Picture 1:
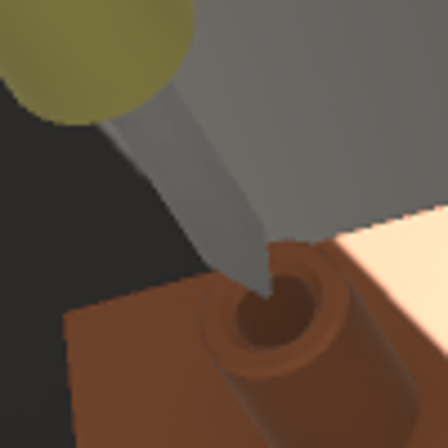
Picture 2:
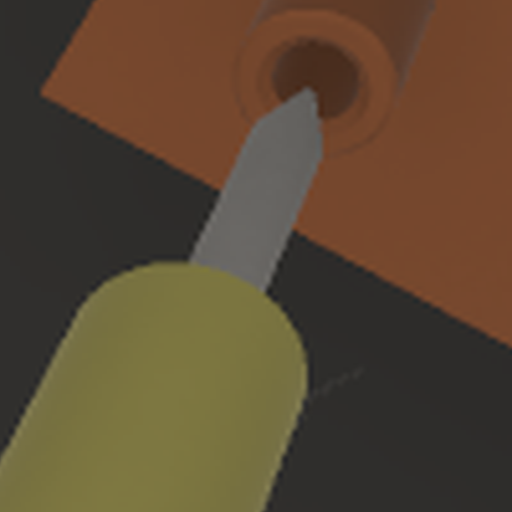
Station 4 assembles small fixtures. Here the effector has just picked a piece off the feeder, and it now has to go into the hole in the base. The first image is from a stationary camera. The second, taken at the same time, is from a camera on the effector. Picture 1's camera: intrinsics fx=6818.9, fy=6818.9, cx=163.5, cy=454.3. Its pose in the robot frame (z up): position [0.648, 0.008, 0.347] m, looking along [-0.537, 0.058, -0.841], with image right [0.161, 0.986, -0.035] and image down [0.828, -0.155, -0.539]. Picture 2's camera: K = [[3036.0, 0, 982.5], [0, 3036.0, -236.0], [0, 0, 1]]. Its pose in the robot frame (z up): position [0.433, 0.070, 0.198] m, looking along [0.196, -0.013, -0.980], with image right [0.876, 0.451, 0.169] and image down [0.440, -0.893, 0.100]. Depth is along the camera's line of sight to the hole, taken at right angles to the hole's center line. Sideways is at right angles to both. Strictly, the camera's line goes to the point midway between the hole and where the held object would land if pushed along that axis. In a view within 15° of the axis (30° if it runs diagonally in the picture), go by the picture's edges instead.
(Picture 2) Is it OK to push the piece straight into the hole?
Yes. It's lined up and straight, so guide it straight in.
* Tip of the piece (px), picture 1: (267, 293)
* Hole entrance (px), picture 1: (271, 305)
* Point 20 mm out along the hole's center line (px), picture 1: (145, 114)
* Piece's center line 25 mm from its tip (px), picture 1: (107, 50)
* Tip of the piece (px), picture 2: (308, 93)
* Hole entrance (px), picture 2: (313, 87)
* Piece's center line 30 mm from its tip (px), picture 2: (166, 413)
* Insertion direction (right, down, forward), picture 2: [0.00, -0.36, 0.93]
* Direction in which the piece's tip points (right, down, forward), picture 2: [0.00, -0.36, 0.93]
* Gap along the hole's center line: 1.0 mm
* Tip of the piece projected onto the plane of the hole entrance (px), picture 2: (313, 84)
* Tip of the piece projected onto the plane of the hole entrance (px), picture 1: (273, 303)
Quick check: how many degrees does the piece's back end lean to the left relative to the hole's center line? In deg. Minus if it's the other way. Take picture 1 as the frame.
0
